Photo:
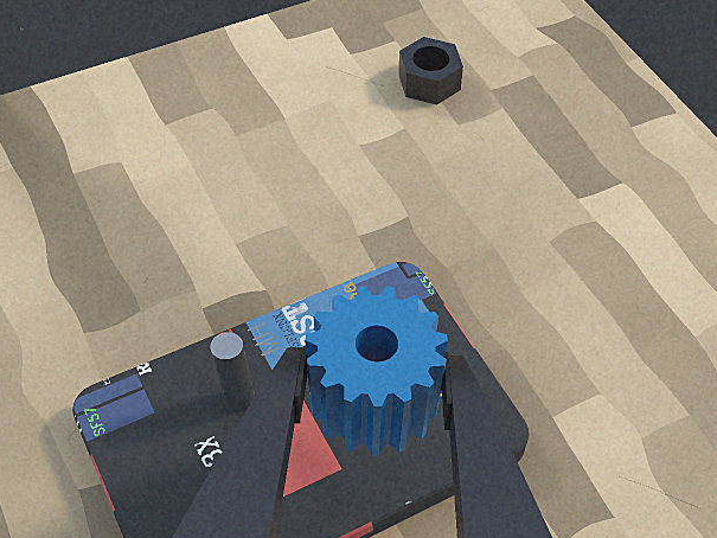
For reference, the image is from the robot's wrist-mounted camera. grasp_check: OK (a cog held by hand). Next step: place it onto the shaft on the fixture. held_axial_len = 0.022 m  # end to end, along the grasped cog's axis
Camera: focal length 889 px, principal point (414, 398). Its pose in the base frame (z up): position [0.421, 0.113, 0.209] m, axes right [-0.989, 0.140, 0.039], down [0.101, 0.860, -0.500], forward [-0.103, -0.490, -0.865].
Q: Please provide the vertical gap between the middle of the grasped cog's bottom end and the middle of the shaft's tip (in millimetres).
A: 6.9
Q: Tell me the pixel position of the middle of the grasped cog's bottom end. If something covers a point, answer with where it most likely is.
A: (374, 397)
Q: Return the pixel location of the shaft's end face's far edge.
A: (225, 332)
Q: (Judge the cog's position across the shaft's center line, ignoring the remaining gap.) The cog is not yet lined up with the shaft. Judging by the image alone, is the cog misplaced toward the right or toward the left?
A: Toward the right
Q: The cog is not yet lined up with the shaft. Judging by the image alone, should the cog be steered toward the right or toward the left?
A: Toward the left
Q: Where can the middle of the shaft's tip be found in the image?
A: (226, 345)
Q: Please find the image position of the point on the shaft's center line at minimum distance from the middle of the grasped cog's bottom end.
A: (222, 329)
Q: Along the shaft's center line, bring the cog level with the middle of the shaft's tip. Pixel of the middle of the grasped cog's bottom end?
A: (374, 413)
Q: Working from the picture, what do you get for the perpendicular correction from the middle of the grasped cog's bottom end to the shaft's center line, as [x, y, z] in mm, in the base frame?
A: [32.1, -22.0, 0.0]
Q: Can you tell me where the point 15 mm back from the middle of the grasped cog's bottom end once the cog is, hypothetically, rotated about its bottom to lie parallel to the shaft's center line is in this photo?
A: (374, 361)
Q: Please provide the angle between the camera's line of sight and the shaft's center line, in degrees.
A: 34
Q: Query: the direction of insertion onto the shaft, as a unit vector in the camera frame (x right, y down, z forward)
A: [-0.04, 0.50, 0.87]
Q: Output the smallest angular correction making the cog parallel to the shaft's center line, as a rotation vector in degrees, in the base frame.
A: [1, 1, 0]
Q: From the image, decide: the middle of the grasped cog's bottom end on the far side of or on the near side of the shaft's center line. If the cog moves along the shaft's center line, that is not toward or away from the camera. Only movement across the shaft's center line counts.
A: near side
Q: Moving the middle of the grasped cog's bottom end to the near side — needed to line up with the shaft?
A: no
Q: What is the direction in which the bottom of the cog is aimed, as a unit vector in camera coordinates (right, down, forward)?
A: [-0.06, 0.49, 0.87]
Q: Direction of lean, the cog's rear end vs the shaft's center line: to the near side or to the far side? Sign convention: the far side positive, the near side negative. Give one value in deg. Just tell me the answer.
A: -1
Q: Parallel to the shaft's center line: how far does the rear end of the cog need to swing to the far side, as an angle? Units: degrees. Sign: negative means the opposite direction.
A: 1
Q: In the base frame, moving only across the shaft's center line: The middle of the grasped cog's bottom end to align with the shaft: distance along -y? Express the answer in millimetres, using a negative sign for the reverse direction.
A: 22.0
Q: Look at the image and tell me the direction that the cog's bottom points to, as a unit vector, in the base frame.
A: [0.02, -0.02, -1.00]
